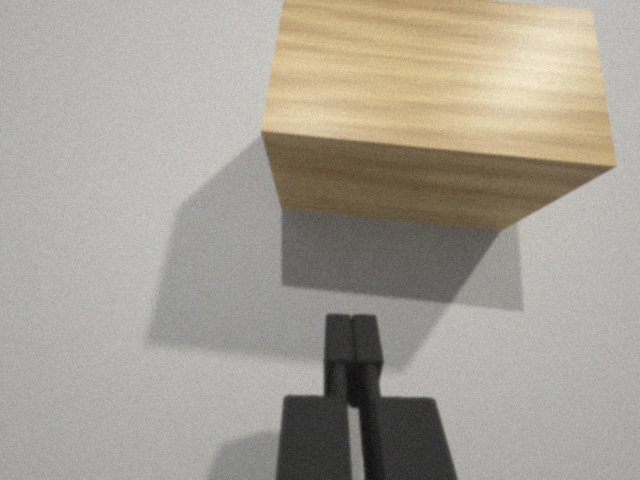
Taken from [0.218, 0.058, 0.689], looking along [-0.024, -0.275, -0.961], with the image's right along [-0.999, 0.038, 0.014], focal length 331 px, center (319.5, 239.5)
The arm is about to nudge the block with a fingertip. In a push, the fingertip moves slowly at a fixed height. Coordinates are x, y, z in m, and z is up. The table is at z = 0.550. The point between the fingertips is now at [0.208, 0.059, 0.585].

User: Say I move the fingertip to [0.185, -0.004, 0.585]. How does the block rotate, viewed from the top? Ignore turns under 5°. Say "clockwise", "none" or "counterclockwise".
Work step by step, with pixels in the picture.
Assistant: The push goes from [348, 339] to [401, 149].
In the picture, it goes mostly up.
The center of mass is at [410, 125]. Projected to the push's height, it's at [414, 116].
The push's line passes through the center of mass.
Pushing up, through the center of mass, slides it with almost no turn.
Answer: none

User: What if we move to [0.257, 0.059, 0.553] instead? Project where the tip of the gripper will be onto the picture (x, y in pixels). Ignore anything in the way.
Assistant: [215, 343]

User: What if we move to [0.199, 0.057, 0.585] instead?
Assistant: [374, 327]

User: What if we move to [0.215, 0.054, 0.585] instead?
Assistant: [322, 322]

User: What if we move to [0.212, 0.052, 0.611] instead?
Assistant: [336, 305]

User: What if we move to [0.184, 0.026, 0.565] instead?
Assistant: [397, 245]
